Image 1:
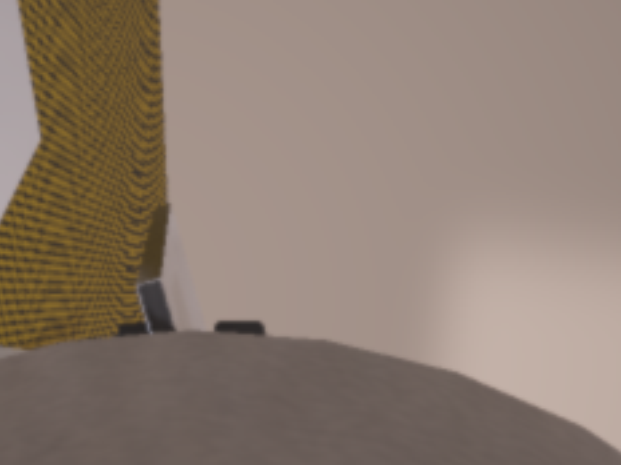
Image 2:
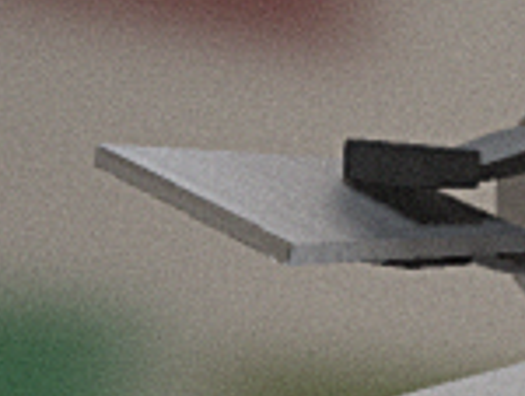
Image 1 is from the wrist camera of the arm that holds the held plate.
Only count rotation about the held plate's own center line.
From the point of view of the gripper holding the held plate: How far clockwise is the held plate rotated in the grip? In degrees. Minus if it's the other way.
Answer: -14
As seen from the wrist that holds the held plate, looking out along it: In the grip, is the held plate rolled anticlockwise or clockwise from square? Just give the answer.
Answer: Anticlockwise
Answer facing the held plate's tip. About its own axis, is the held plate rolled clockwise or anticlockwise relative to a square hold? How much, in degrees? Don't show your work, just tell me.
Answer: Clockwise, 14 deg
